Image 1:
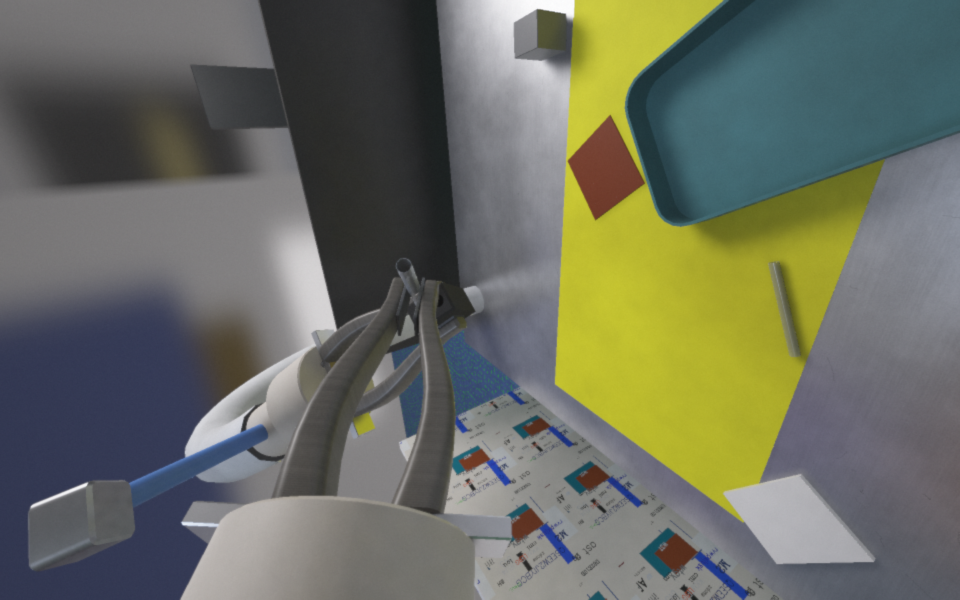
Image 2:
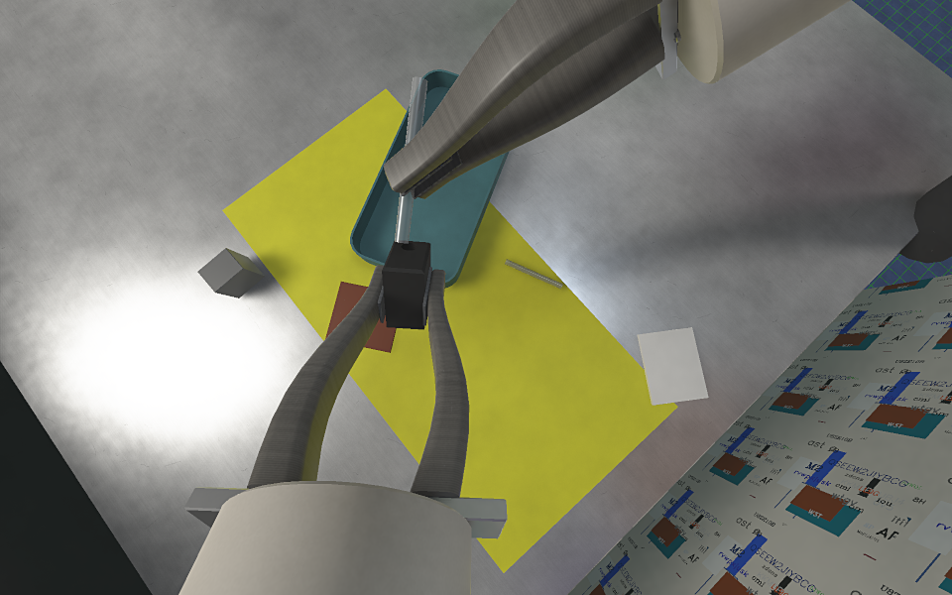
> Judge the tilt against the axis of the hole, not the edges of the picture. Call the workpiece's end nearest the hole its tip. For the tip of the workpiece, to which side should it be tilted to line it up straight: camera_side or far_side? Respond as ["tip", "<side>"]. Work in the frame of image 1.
["tip", "camera_side"]

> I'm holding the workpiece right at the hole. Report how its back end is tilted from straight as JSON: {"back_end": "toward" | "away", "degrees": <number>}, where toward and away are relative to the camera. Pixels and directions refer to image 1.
{"back_end": "toward", "degrees": 22}

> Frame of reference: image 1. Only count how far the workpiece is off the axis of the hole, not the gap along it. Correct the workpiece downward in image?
No

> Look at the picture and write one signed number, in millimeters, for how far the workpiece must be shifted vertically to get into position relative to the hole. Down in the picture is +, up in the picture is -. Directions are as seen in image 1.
-3.4 mm

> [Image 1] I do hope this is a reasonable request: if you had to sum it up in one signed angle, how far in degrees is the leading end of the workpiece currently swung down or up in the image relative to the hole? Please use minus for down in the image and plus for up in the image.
-12°

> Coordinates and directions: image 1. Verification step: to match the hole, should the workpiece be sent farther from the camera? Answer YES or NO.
NO

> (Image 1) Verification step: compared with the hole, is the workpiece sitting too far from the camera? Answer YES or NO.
YES

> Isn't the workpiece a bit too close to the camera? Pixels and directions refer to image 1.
No
